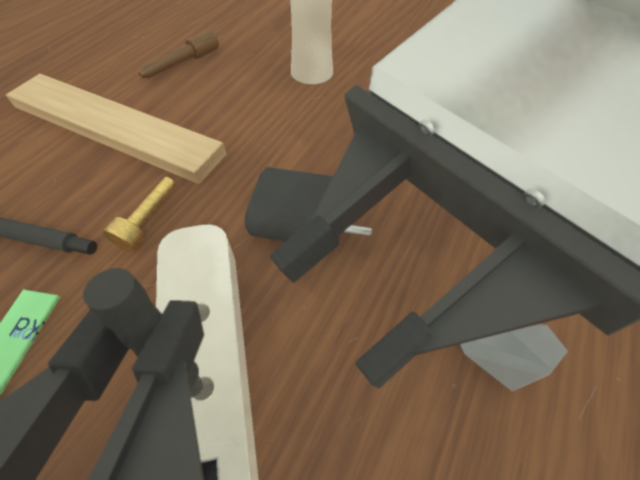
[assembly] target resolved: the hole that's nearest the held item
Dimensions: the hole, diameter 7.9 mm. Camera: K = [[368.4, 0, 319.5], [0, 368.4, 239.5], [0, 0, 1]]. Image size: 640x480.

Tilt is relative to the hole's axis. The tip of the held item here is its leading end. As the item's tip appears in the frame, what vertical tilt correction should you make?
Tip tilted up

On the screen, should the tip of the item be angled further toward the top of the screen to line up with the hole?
Yes

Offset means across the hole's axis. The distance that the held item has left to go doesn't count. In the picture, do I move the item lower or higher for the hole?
Move it higher in the picture.

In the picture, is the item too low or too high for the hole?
It's too low in the picture.

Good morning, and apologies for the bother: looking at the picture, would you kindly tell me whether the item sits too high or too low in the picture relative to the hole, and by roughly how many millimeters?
Too low, by 2.1 mm
